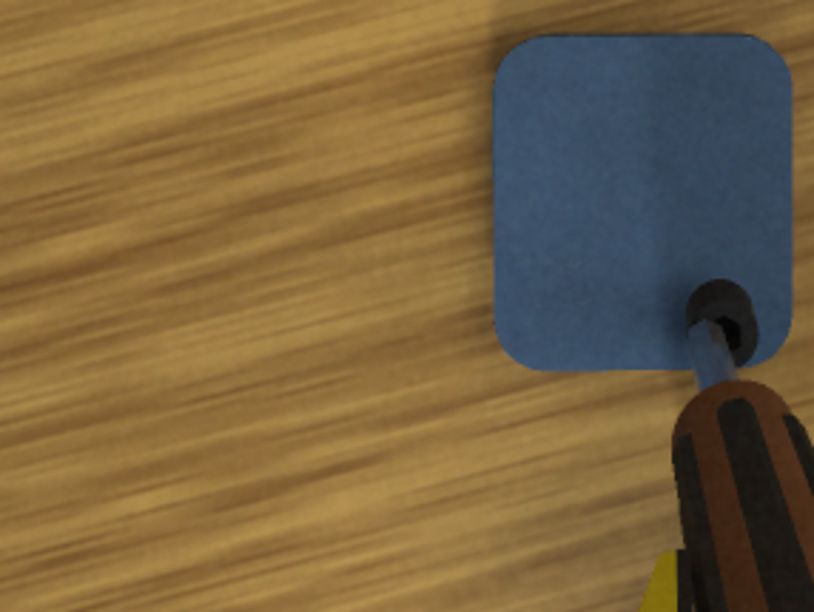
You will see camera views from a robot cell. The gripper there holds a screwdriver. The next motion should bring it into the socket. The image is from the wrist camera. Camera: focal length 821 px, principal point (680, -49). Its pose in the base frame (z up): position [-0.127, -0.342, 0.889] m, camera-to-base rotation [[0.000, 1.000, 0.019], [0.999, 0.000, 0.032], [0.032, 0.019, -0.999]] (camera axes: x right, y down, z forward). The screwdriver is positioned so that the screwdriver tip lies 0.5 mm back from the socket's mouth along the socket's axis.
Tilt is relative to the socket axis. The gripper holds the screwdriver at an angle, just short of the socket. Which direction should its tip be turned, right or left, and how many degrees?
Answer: Right, 5 degrees

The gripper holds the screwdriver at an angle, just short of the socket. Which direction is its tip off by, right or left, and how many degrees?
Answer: Left, 5 degrees

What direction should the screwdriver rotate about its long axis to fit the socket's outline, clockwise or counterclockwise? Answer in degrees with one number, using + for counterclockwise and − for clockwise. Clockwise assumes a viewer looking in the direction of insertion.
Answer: 0

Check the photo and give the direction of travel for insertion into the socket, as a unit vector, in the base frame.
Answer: [0.00, 0.00, -1.00]

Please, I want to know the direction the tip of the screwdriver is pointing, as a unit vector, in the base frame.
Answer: [-0.05, -0.09, -0.99]

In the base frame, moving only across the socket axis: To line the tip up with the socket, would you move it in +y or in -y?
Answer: +y

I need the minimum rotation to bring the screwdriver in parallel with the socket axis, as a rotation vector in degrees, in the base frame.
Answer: [5, -3, 0]

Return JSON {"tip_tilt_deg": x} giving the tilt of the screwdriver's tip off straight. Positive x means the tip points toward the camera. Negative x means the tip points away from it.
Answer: {"tip_tilt_deg": 4}

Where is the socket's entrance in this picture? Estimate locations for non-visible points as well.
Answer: (723, 335)

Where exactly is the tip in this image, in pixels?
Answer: (704, 336)

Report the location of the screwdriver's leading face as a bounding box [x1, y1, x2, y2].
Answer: [690, 320, 719, 351]

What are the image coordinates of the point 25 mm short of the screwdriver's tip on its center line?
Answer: (725, 408)

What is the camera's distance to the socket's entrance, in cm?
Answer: 19.7 cm

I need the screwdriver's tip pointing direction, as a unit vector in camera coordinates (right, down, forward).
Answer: [-0.12, -0.07, 0.99]

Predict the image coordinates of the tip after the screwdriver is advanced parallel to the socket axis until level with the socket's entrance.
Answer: (704, 335)
